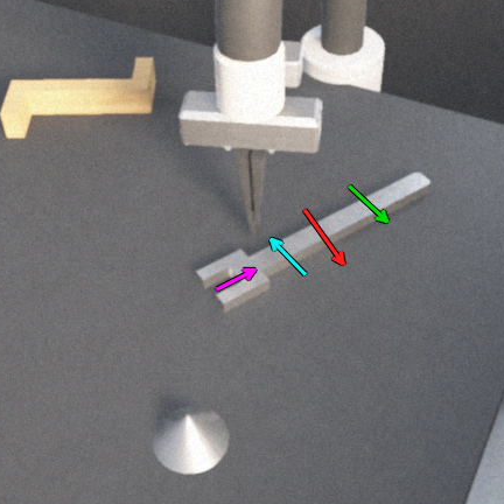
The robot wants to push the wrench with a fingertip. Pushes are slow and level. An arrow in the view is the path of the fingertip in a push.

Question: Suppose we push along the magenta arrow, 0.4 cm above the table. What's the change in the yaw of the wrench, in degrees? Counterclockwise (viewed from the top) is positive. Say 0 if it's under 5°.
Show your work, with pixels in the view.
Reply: The push goes from (217, 289) to (254, 270).
In the view, it goes mostly right.
The center of mass is at (313, 238).
The push's line passes through the center of mass.
Pushing right, through the center of mass, slides it with almost no turn.
Answer: 0
